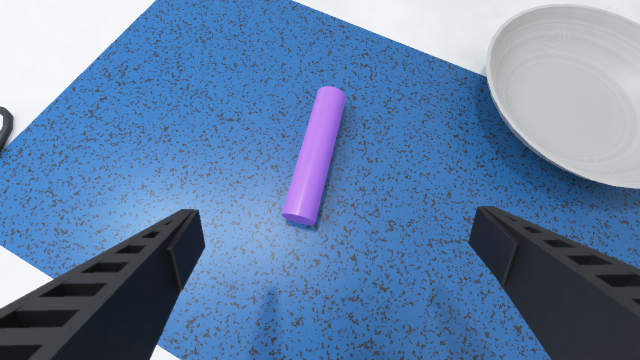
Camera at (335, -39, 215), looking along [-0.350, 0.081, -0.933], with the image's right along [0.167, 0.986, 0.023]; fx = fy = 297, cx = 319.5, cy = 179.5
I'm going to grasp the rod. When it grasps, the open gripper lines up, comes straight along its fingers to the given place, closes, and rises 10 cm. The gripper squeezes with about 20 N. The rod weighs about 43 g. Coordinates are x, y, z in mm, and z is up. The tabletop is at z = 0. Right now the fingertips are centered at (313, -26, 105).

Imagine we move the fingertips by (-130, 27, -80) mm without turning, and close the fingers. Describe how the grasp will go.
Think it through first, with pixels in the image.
Open fingertips: (268, 81) and (396, 81)
Their height above the table: 25 mm
Way in: clear.
The fingers overlap it by 6 mm from their tips.
They meet a corner or a slope.
That's too steep for friction to hold.
Answer: It slips out of the fingers as they lift.

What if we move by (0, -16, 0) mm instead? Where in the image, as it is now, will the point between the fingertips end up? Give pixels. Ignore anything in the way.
(296, 233)

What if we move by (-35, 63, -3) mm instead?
(463, 128)

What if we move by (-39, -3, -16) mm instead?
(313, 154)

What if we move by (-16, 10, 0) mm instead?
(356, 183)
